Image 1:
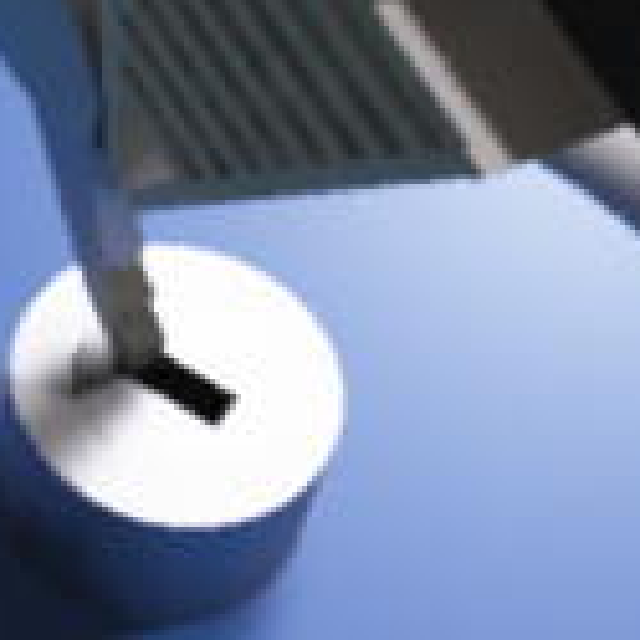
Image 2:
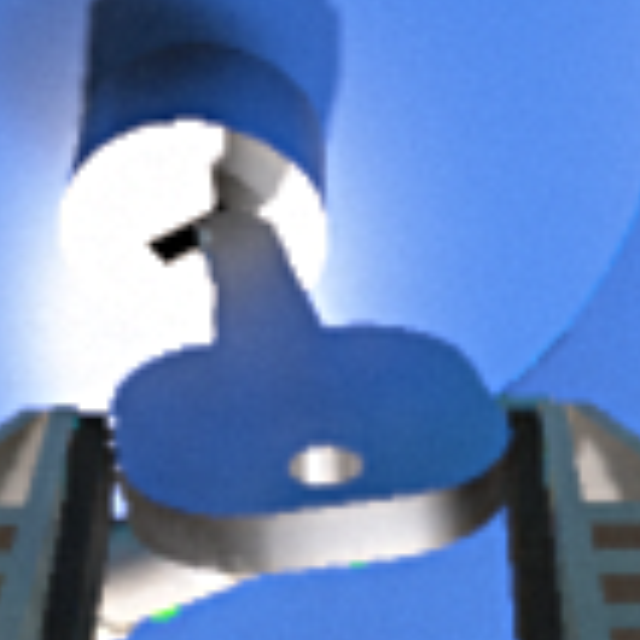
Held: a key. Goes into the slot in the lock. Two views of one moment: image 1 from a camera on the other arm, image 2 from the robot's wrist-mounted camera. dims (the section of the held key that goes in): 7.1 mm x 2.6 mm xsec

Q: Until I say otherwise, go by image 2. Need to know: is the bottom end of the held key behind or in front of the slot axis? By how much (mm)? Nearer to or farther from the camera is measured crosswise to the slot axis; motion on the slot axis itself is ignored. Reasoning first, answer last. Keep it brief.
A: Image 2: leading end at x=223, y=226, slot at x=192, y=235
Image 1: leading end at x=139, y=352, slot at x=176, y=382
Let g be the gap along the axis, d the offset away from image 2's camera, and s the offset to the right in image 2
s ≈ 2.3 mm
In image 2 it looks -1.0 mm out along the axis: 0.59 g + 0.81 d - 0.01 s = -1.0
In image 1 it looks -2.7 mm across the axis (right is positive): 0.83 d - 0.56 s = -2.7
Solving: g = 0.7 mm, d = -1.7 mm
Answer: in front, 1.7 mm
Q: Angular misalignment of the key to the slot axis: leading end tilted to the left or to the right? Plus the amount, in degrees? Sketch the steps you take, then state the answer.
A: Leading end at x=223, y=226
30 mm back along its center line: x=290, y=400
If it were straight, that would be at x=199, y=501
The difference has a component of 78.5 px to the right
At about 15.95 px/mm, that's 78.5 / 15.95 = 4.9 mm
Its back end leans asin(4.9 / 30) = 9° that way, so its leading end points to the left
Answer: left, 9°
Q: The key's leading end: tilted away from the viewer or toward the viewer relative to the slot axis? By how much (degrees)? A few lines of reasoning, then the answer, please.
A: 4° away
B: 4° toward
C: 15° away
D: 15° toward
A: Leading end at x=223, y=226
30 mm back along its center line: x=290, y=400
If it were straight, that would be at x=199, y=501
The difference has a component of 92.6 px toward the viewer
At about 11.67 px/mm, that's 92.6 / 11.67 = 7.9 mm
Its back end leans asin(7.9 / 30) = 15° that way, so its leading end points away from the viewer
Answer: C
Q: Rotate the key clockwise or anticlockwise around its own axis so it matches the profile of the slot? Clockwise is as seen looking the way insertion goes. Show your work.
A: Across its leading end, its midline runs from x=209, y=227 to x=236, y=224
Matched to the slot, that would run from x=211, y=233 to x=234, y=218
So it's rolled about 30° clockwise
Answer: anticlockwise
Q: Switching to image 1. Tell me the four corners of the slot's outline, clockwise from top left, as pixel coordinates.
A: x=136, y=334, x=242, y=396, x=216, y=432, x=110, y=368
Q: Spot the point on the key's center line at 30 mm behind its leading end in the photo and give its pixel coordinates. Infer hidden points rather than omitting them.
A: x=52, y=33
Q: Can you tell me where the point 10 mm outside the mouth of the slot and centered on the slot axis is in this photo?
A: x=202, y=291
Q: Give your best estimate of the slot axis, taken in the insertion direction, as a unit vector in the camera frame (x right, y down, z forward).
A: [-0.06, 0.58, 0.81]
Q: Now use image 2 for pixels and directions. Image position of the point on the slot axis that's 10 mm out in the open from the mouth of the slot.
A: x=184, y=315
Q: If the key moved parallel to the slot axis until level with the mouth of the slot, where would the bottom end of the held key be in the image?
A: x=223, y=220
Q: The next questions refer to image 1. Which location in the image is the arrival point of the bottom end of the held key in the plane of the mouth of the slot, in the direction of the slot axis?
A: x=137, y=358
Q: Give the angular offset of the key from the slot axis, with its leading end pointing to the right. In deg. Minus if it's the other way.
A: 18
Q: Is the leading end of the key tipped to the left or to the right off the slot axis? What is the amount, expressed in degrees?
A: right, 18°
